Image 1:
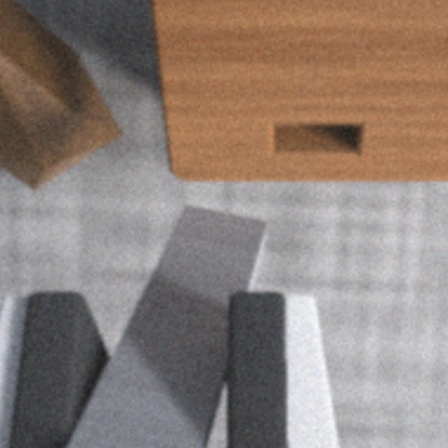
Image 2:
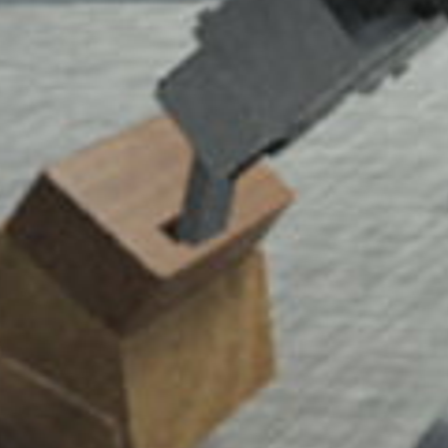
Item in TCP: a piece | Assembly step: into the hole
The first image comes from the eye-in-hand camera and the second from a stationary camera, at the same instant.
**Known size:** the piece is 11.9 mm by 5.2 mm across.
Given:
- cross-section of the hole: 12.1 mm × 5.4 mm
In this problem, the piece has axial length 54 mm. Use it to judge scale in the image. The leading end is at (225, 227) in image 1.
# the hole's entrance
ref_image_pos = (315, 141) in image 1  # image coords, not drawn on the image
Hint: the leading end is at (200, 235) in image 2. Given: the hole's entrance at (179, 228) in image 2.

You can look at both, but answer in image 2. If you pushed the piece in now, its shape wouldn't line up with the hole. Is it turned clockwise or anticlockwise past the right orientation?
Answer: It's turned clockwise past it.
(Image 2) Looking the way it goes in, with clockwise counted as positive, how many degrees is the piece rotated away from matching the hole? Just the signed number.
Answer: +7.4
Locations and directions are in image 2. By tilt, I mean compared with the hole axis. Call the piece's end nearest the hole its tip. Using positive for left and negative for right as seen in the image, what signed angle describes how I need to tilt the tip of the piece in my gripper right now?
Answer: 21.4°
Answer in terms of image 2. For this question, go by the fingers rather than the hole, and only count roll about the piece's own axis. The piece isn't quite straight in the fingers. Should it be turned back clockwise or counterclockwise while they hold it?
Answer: It should be turned back counterclockwise, 8.8 degrees.
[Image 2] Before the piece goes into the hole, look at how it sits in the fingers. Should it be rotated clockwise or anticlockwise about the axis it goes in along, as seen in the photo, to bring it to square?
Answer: It should be rotated anticlockwise.
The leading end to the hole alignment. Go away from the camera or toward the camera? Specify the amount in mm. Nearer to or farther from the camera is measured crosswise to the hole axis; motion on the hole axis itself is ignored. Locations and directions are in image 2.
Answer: 14.1 mm away
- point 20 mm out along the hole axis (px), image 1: (321, 247)
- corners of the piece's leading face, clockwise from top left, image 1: (189, 206), (264, 222), (260, 247), (186, 232)
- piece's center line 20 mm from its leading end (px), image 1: (196, 301)
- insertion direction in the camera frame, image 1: [0.00, -0.80, 0.60]
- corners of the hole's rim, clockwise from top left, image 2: (158, 227), (183, 213), (200, 229), (176, 243)
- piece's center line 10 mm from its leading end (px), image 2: (209, 197)
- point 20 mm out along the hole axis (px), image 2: (227, 166)
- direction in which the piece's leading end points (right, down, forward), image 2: [-0.25, 0.82, 0.51]
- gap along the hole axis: 9.8 mm
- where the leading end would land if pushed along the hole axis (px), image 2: (177, 266)
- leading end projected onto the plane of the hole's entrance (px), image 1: (226, 178)
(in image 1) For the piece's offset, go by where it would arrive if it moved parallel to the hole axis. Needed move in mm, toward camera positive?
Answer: 7.1 mm
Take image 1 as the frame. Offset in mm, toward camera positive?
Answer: -7.1 mm
